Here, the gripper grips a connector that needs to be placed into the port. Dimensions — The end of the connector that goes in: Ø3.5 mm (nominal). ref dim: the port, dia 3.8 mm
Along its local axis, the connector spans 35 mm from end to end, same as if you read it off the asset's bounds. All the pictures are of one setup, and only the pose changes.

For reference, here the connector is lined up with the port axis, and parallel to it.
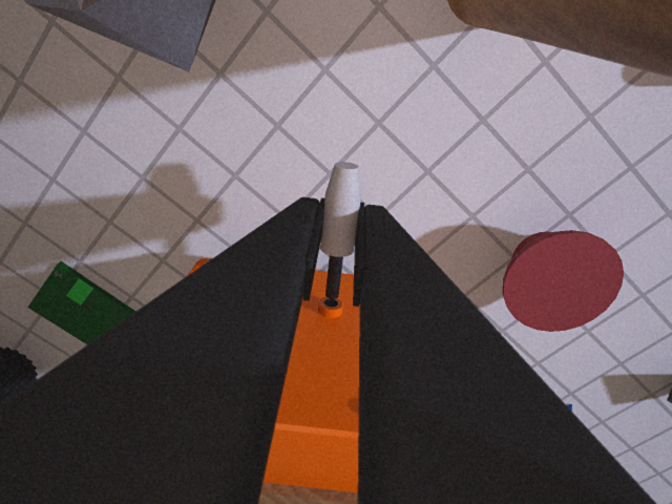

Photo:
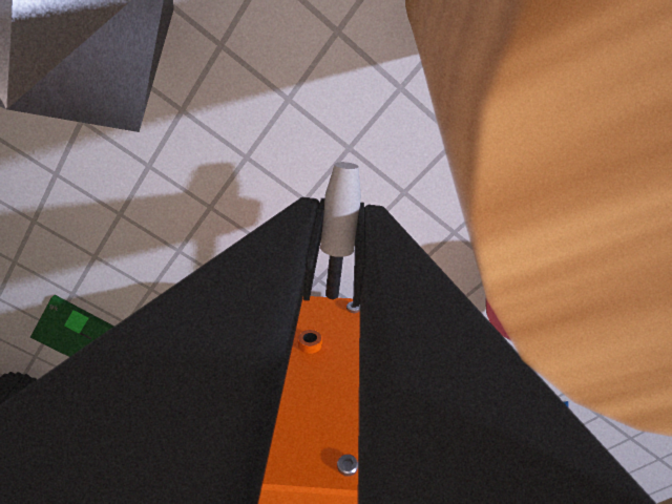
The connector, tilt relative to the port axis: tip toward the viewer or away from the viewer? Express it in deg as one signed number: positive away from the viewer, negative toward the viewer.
-5
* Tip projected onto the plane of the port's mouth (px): (331, 326)

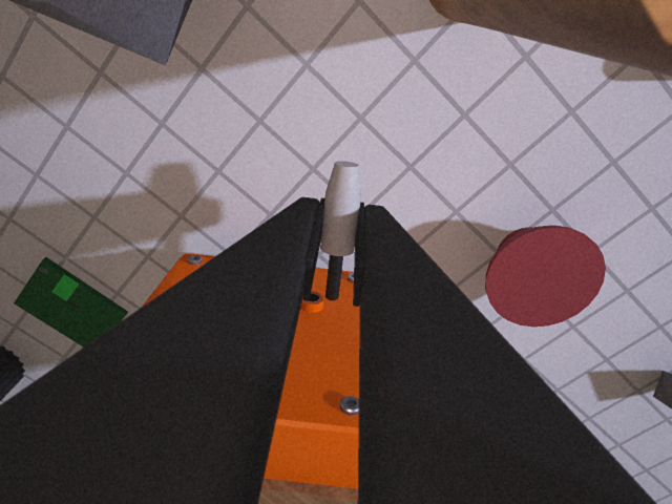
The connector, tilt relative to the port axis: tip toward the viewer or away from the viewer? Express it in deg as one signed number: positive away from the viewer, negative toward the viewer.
-3
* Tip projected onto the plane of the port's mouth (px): (331, 302)

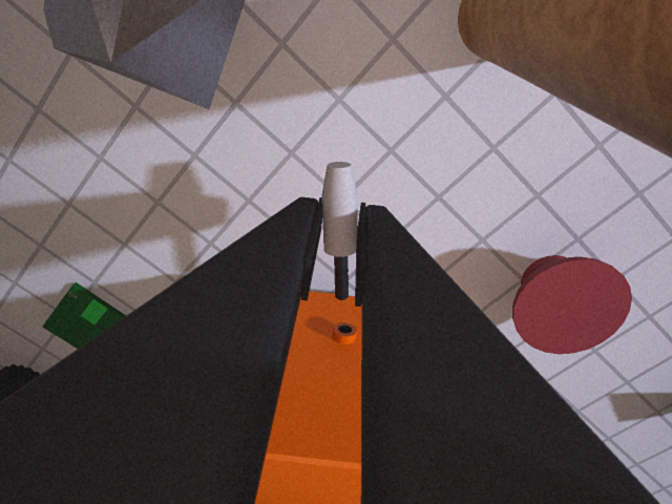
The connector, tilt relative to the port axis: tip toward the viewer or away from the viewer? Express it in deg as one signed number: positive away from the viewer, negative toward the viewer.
0
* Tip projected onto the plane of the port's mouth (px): (338, 326)

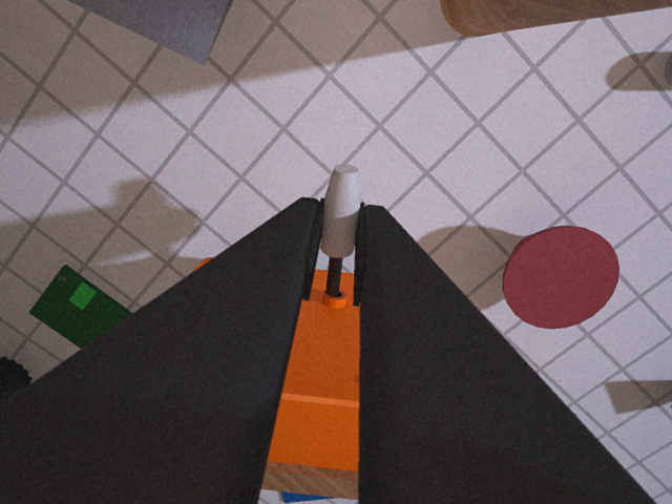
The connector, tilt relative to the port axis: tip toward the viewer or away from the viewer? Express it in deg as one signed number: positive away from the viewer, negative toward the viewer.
11
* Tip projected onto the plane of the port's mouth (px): (331, 294)

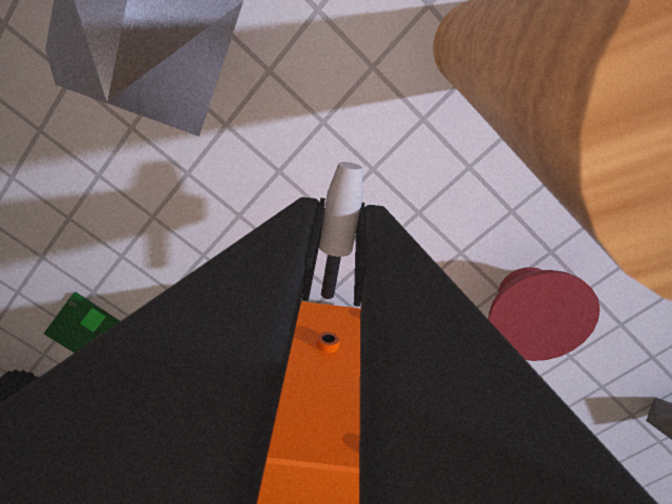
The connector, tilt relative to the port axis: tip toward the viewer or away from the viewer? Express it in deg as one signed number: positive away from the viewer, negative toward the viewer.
-1
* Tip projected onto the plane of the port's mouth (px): (321, 346)

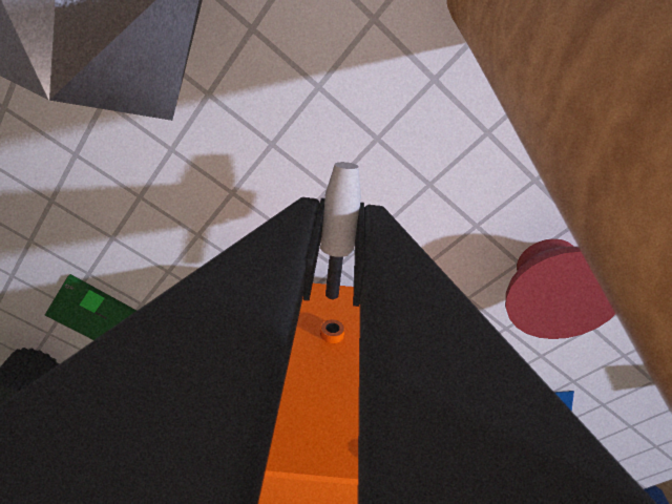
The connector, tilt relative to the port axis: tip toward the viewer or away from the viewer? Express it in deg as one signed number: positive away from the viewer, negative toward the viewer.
-9
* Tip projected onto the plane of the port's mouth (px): (330, 320)

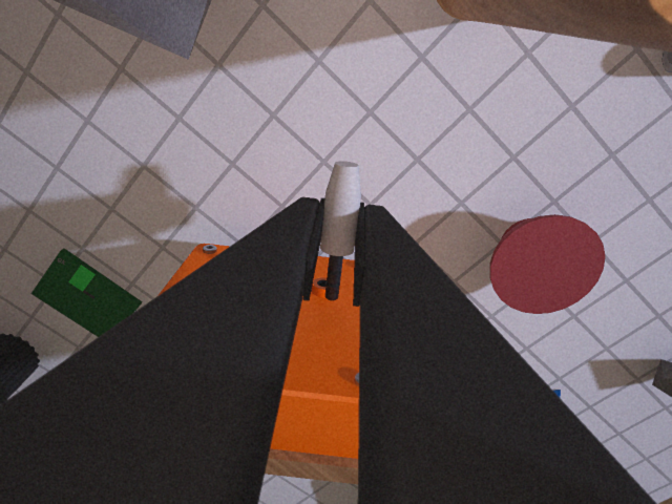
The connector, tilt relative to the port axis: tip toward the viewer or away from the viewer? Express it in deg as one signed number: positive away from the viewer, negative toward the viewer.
-2
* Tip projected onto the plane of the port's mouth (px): (331, 299)
